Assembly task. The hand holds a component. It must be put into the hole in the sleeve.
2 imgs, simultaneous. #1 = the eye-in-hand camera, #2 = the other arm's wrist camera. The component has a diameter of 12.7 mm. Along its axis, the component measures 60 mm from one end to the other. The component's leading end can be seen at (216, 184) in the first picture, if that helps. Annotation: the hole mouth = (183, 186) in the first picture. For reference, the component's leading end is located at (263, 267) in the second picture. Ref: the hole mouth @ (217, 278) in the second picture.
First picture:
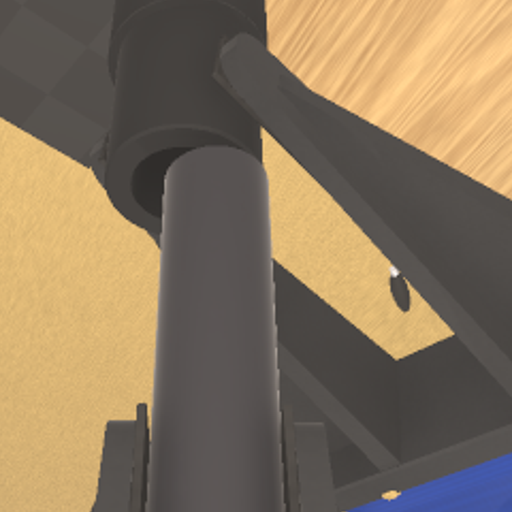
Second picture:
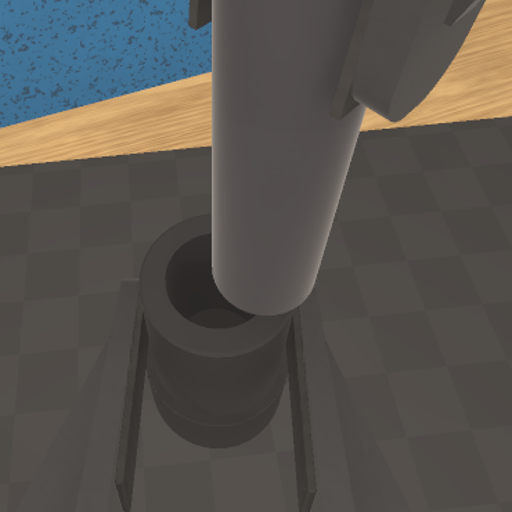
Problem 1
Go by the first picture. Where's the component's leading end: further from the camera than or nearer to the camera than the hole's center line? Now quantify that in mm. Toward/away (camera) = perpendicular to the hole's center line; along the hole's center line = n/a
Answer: 3.8 mm nearer
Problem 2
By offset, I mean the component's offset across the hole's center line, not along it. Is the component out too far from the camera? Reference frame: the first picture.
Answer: No
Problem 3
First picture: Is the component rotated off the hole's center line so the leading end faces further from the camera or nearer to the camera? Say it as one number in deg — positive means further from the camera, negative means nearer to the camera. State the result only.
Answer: 0
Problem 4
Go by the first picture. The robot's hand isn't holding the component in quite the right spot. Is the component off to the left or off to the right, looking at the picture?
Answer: It's off to the right.
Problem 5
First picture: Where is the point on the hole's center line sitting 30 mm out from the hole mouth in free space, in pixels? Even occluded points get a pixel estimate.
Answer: (176, 382)
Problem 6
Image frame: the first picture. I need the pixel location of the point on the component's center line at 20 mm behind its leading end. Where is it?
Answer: (215, 313)
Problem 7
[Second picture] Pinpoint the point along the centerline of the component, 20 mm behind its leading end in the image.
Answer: (277, 168)
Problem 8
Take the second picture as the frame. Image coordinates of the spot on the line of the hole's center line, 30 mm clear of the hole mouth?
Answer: (220, 121)
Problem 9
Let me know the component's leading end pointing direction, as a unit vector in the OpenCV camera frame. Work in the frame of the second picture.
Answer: [0.04, 0.59, 0.80]
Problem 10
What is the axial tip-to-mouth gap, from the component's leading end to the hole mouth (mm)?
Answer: 3.5
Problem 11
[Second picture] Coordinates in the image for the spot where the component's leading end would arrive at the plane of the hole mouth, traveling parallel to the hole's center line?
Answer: (261, 280)
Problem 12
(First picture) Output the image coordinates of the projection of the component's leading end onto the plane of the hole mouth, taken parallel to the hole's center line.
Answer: (216, 165)
